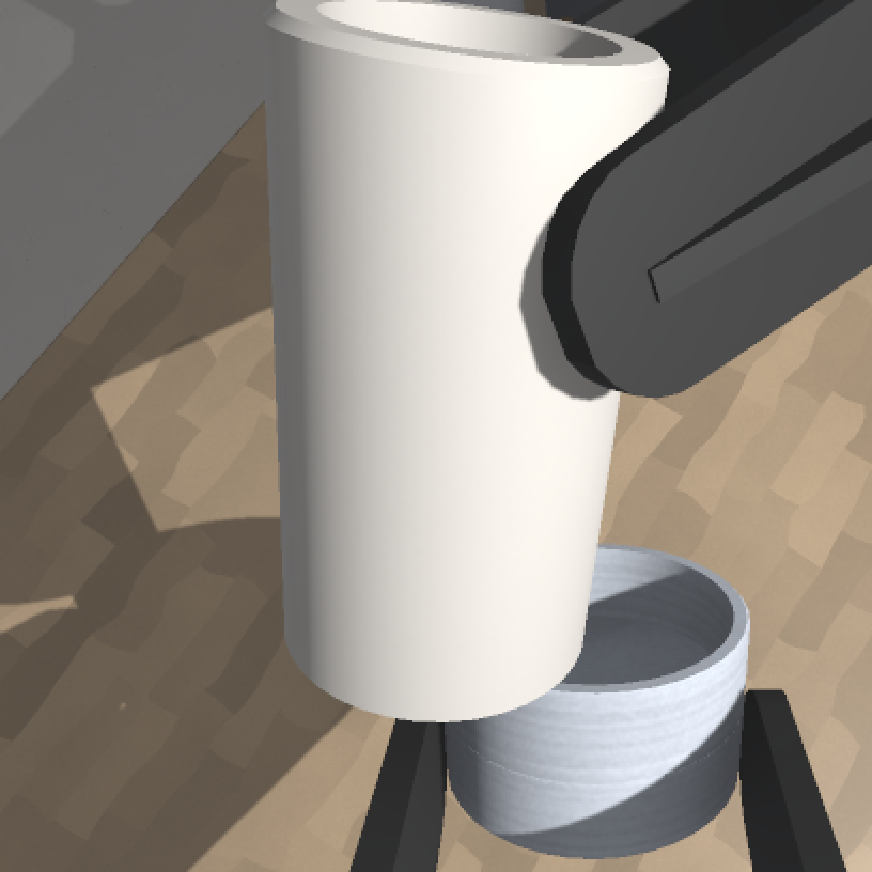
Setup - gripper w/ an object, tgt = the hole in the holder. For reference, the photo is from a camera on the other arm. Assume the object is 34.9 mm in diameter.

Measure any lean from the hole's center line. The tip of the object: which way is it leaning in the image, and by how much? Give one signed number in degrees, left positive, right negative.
6°

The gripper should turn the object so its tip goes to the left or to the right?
So the tip goes to the right.

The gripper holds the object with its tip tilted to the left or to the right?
The tip is tilted to the left.

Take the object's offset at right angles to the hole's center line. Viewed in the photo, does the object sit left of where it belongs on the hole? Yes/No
Yes

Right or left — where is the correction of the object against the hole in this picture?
Right

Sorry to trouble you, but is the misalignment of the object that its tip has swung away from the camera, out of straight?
Yes

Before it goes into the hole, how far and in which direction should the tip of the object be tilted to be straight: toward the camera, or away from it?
8° toward the camera

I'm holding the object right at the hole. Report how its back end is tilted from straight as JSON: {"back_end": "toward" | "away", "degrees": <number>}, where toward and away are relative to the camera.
{"back_end": "toward", "degrees": 8}

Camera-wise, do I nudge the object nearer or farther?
farther

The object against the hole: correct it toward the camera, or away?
away

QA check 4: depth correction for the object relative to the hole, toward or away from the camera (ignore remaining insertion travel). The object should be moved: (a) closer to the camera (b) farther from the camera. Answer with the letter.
b
